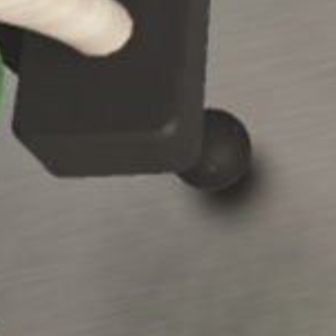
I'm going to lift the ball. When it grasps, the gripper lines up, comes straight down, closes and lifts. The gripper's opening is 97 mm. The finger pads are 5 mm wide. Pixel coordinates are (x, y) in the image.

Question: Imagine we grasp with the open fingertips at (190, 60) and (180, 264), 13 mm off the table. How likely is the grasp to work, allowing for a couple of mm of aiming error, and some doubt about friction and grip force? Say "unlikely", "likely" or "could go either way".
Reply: could go either way
